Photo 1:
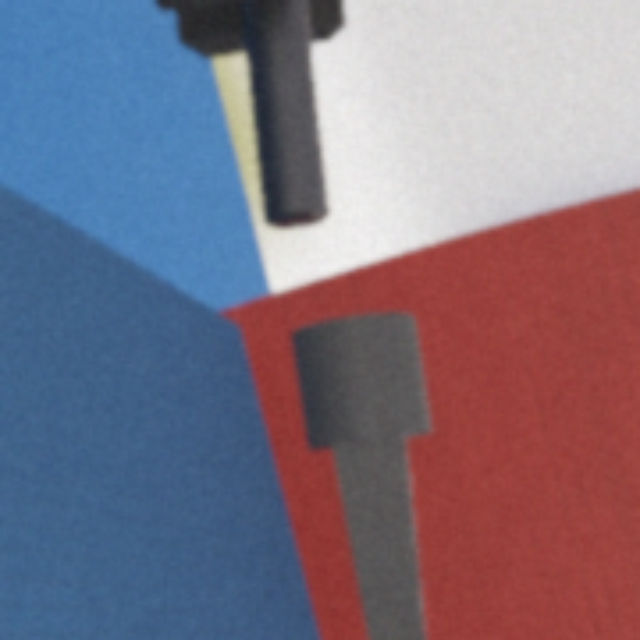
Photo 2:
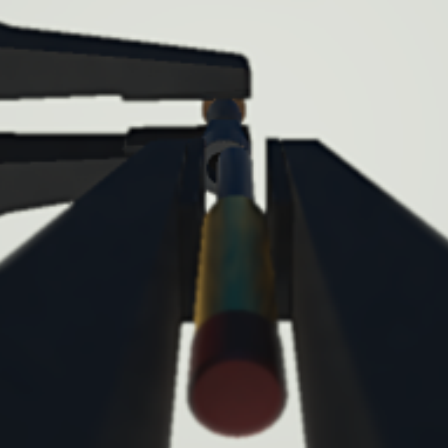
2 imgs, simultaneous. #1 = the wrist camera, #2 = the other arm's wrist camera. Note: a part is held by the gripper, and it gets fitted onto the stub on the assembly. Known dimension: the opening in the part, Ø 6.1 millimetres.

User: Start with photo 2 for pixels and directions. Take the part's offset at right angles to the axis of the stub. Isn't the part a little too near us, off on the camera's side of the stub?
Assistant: No

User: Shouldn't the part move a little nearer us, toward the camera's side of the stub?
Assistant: Yes

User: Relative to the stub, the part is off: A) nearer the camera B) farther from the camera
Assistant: B

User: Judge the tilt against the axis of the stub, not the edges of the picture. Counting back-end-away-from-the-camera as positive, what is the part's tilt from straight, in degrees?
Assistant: 1.9 degrees

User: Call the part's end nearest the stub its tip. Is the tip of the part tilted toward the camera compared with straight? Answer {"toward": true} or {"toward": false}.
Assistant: {"toward": true}

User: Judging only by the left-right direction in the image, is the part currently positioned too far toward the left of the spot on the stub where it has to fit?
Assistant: Yes
